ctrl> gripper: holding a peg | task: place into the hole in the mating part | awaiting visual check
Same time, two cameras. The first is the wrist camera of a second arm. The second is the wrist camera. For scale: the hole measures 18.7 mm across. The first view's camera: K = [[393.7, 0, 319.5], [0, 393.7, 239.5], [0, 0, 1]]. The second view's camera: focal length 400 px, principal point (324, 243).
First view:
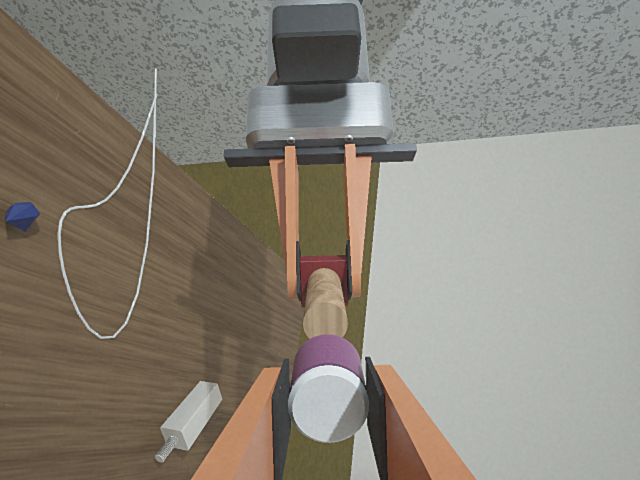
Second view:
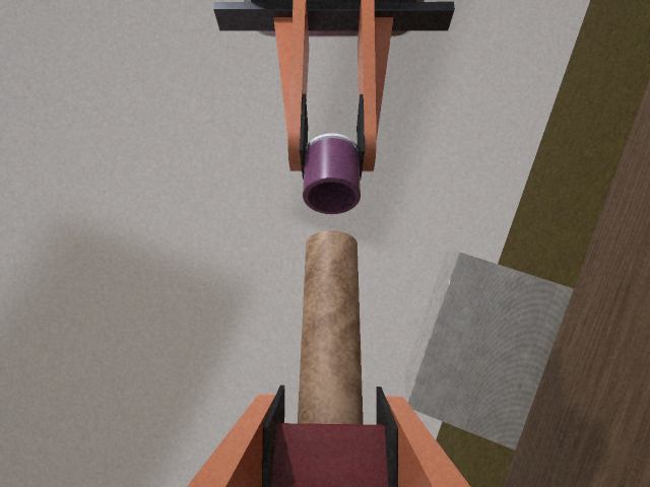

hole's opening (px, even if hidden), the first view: (327, 365)
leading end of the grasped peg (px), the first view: (325, 323)
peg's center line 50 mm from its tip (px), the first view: (324, 288)
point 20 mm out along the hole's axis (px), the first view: (326, 341)
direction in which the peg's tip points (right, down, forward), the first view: [0.00, 0.16, -0.99]
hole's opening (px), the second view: (331, 197)
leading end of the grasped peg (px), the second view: (331, 244)
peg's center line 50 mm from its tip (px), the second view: (330, 395)
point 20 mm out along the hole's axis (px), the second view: (331, 240)
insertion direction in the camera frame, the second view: [0.02, -0.85, 0.53]
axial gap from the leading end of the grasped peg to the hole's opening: 25.1 mm
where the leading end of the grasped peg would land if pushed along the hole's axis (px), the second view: (332, 189)
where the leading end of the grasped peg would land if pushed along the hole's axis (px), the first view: (326, 351)
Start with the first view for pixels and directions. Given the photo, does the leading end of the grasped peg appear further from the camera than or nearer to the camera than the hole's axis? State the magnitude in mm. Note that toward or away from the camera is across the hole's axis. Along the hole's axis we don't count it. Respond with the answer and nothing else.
nearer, 5.2 mm
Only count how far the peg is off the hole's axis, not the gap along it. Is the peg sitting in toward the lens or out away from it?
in
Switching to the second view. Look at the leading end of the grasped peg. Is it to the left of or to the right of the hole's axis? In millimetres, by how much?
right, 0.2 mm
